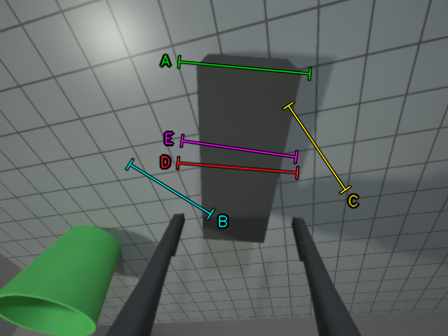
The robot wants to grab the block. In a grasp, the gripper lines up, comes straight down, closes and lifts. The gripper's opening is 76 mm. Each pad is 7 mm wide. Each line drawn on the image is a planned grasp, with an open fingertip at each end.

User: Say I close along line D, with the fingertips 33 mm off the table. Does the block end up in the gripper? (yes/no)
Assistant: yes
